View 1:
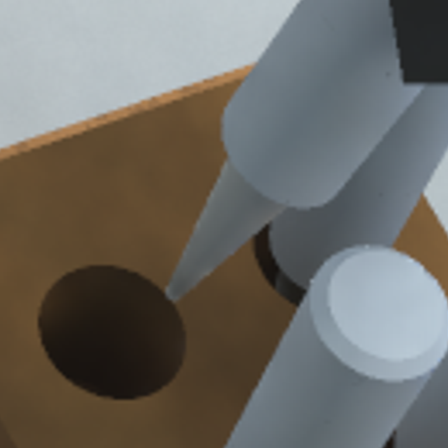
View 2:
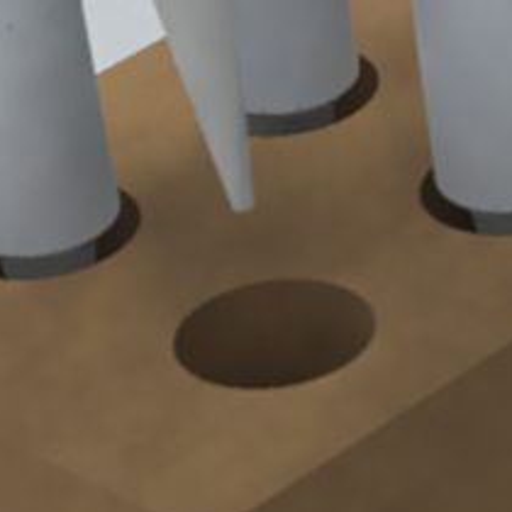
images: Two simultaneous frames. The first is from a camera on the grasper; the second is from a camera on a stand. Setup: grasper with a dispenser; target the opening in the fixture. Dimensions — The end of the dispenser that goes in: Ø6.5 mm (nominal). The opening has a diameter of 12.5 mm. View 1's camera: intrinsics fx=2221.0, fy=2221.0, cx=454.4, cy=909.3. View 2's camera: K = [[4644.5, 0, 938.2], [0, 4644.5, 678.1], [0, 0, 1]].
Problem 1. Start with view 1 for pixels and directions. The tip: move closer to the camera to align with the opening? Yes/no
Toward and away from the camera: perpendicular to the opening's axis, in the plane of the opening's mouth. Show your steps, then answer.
View 1: tip at x=172, y=294, opening at x=113, y=332
View 2: tip at x=243, y=206, opening at x=274, y=333
Let g be the gap along the axis, d the offset away from view 1's camera, and s the offset to the right in view 1
s ≈ 3.3 mm
In view 1 it looks 4.7 mm out along the axis: 0.52 g + 0.85 d - 0.01 s = 4.7
In view 2 it looks 7.9 mm out along the axis: 0.85 g + 0.1 d + 0.52 s = 7.9
Solving: g = 7.1 mm, d = 1.2 mm
Final answer: yes
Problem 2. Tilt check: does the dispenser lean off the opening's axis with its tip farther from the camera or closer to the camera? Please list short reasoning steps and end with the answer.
Tip at x=172, y=294
30 mm back along its center line: x=338, y=75
If it were straight, that would be at x=266, y=72
The difference has a component of 33.8 px farther from the camera
At about 11.68 px/mm, that's 33.8 / 11.68 = 2.9 mm
Its tail end leans asin(2.9 / 30) = 6° that way, so its tip points closer to the camera
Final answer: closer
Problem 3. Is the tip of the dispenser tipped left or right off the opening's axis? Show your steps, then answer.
Tip at x=172, y=294
30 mm back along its center line: x=338, y=75
If it were straight, that would be at x=266, y=72
The difference has a component of 68.4 px right
At about 14.64 px/mm, that's 68.4 / 14.64 = 4.7 mm
Its tail end leans asin(4.7 / 30) = 9° that way, so its tip points left
Final answer: left
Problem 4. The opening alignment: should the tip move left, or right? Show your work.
Tip at x=172, y=294, opening at x=113, y=332
Gap along the axis ≈ 7.1 mm
Pushed straight in, it lands at x=154, y=337
Its miss has a component of 40.5 px right
Scale that way ≈ 12.2 px/mm
Offset = 40.5 / 12.2 = 3.3 mm
Final answer: left
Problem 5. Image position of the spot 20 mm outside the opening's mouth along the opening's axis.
x=163, y=201
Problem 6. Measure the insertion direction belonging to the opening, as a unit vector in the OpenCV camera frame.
[-0.33, 0.26, 0.91]
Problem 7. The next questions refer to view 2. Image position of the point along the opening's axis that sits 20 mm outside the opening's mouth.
x=227, y=46
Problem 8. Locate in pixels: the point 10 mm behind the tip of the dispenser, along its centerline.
x=207, y=53
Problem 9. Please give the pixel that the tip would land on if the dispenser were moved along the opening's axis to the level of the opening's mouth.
x=260, y=305
